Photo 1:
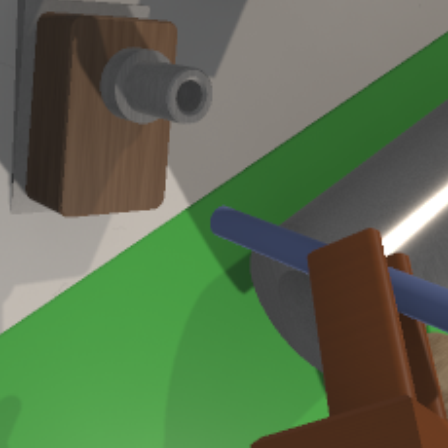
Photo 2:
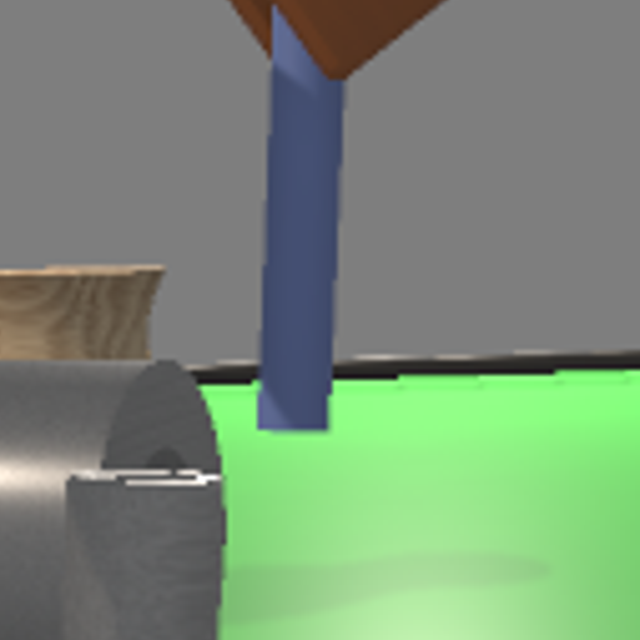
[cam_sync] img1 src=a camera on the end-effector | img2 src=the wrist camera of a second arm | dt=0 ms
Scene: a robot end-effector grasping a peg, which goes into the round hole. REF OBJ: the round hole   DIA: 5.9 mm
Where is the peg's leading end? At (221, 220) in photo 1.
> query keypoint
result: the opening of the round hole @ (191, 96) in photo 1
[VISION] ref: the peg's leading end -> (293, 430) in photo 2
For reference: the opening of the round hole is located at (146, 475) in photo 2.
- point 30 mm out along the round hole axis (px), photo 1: (313, 122)
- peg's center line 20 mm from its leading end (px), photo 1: (299, 251)
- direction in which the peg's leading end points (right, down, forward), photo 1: [-0.57, -0.10, 0.82]
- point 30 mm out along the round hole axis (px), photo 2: (160, 16)
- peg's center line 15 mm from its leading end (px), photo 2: (301, 236)
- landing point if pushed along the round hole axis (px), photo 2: (292, 458)
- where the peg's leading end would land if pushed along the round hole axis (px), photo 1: (214, 217)

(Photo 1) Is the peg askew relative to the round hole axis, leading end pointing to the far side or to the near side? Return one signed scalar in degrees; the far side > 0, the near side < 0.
0

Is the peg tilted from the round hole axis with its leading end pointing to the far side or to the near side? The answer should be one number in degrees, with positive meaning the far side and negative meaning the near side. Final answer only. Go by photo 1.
0

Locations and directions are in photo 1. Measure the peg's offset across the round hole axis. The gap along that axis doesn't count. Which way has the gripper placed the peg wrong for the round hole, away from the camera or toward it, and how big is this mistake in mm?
Away from the camera, 13.7 mm.

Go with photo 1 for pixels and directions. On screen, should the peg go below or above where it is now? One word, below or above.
above

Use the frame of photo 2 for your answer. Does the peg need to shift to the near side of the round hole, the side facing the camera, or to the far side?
near
